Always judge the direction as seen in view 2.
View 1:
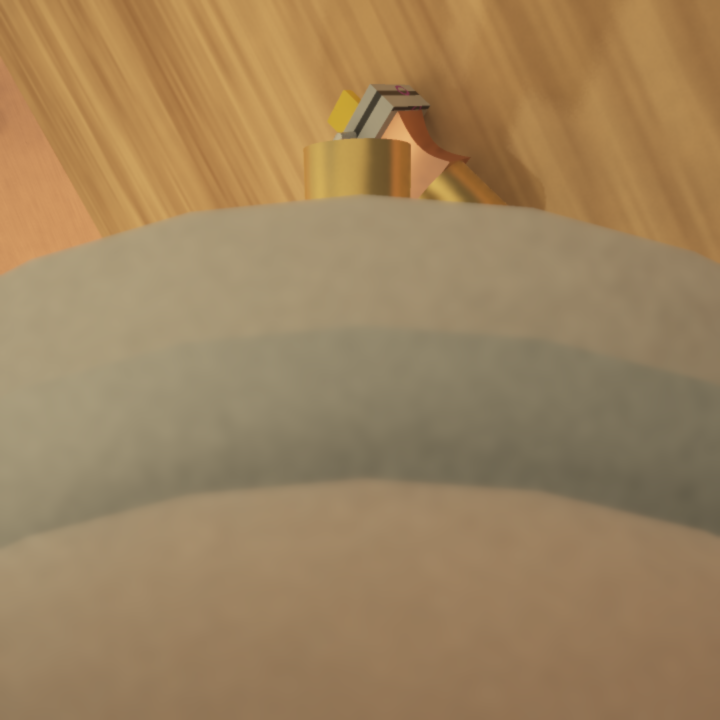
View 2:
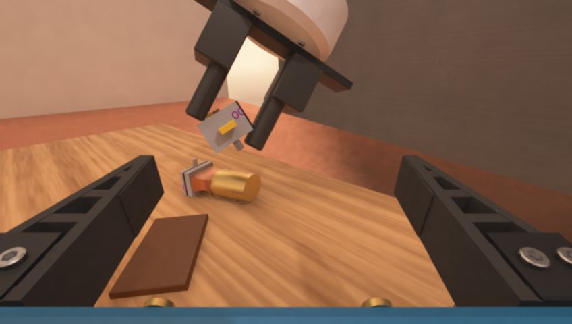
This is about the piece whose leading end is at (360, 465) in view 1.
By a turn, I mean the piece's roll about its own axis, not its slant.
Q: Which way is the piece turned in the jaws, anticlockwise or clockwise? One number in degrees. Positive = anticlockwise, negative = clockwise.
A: -30
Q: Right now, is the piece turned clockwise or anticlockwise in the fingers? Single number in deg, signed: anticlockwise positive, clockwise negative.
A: -30
